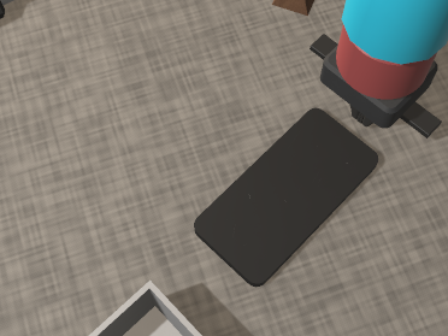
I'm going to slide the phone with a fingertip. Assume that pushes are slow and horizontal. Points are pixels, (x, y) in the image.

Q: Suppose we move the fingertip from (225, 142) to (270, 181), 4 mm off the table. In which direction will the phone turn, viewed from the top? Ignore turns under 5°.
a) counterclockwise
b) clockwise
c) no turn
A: c
